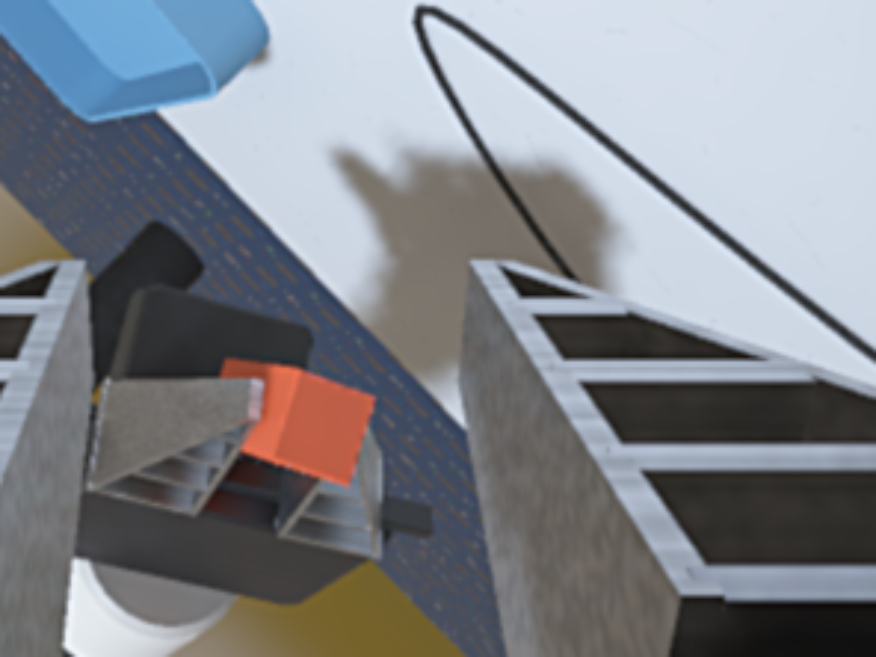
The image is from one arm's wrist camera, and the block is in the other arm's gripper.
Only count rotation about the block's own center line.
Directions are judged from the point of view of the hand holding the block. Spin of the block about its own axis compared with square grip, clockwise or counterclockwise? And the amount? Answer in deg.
4° counterclockwise

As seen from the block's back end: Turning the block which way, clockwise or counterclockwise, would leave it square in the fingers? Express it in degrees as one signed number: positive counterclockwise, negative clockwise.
-4

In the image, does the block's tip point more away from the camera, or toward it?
toward
